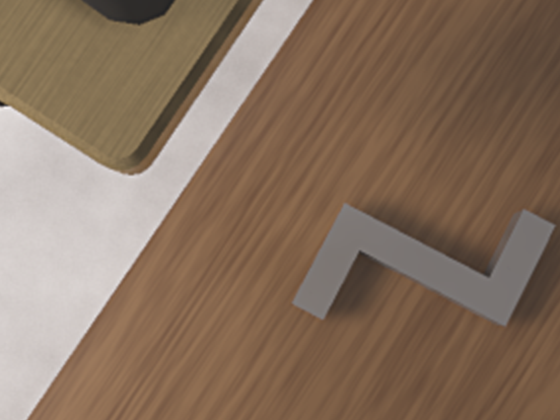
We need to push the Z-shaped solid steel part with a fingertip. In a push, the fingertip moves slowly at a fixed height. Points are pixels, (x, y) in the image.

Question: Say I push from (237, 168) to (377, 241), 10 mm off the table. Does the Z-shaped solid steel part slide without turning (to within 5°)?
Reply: Yes.

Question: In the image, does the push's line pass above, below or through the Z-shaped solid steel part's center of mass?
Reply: Through it
